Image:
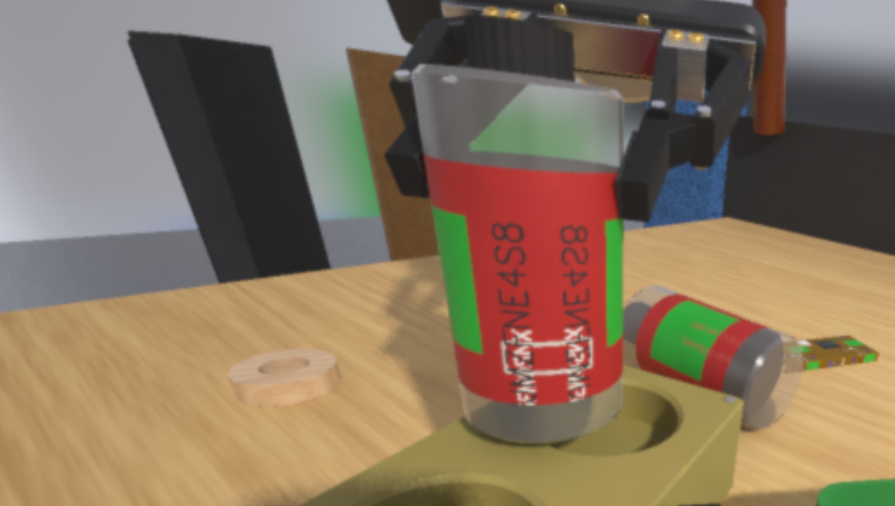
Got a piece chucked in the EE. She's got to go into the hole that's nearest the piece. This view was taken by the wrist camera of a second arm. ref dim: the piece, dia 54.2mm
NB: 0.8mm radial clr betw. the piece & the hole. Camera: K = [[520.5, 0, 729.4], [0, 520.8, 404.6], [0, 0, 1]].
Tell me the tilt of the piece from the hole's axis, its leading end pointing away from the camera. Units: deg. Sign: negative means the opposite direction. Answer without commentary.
-1

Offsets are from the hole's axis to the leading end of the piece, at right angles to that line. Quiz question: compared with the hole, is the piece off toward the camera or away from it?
Toward it

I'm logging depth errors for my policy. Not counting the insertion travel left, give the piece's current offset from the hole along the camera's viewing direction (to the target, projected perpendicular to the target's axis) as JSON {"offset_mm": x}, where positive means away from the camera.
{"offset_mm": -3.2}

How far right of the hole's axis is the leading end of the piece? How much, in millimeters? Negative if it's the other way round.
-21.6

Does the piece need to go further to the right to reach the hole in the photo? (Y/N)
Y

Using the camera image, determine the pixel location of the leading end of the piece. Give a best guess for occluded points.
[546, 407]

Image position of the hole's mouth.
[606, 411]

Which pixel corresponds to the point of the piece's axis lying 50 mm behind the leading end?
[537, 270]

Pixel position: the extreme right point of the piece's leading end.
[616, 404]

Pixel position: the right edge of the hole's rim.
[677, 408]

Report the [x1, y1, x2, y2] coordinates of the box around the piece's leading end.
[471, 377, 616, 443]

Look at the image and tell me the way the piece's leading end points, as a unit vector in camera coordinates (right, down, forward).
[-0.10, 0.88, 0.46]

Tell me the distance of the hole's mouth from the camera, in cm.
20.8 cm

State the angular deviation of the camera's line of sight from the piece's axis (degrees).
62 degrees

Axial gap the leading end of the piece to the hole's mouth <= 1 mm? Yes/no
no

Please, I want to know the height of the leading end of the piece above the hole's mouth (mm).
5.1 mm

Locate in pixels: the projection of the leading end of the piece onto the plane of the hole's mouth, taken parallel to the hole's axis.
[547, 418]
